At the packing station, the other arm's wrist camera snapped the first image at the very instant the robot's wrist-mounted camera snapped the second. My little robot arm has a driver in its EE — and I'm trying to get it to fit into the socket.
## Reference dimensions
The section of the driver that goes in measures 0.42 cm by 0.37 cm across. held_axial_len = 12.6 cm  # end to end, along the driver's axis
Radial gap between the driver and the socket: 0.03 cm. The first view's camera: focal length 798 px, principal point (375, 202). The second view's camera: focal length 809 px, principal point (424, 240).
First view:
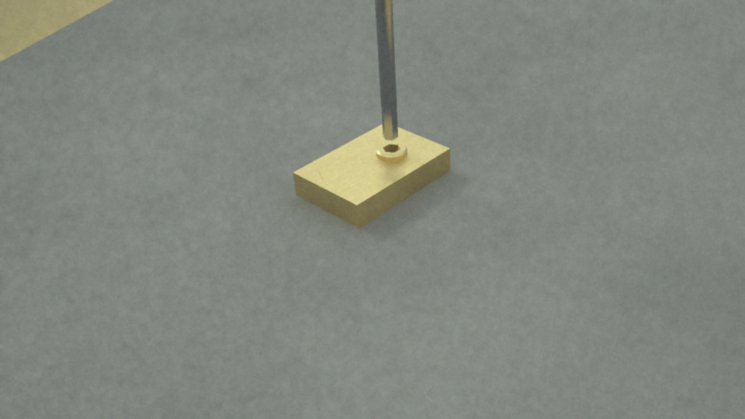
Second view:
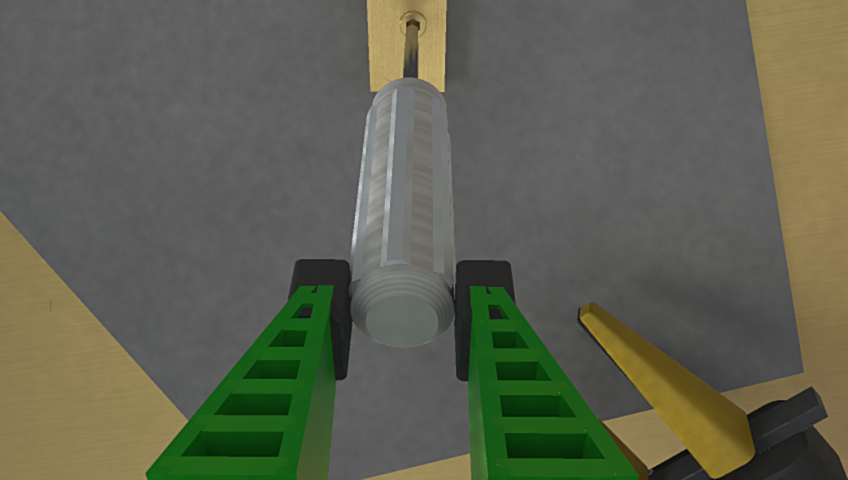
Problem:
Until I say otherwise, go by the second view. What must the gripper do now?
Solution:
It's lined up and straight, so guide it straight in.

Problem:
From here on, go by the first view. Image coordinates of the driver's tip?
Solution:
(390, 137)

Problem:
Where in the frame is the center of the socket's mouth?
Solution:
(391, 148)

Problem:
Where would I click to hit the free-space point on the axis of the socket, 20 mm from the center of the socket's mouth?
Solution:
(388, 80)

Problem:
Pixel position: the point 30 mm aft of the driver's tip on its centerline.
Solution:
(385, 30)

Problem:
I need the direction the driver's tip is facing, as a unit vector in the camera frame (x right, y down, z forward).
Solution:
[0.06, 0.83, 0.56]

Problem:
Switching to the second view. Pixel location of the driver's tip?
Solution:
(412, 30)

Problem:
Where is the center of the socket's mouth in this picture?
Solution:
(412, 26)

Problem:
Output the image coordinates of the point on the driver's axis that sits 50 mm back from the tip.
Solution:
(409, 113)

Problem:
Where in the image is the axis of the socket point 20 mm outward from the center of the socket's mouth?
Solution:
(412, 55)

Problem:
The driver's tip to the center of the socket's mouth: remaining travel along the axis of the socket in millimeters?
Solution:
3.3 mm

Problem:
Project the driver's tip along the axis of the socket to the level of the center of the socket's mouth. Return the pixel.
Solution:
(412, 26)

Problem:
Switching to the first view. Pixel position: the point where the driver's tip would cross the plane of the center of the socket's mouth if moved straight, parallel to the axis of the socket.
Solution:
(391, 148)
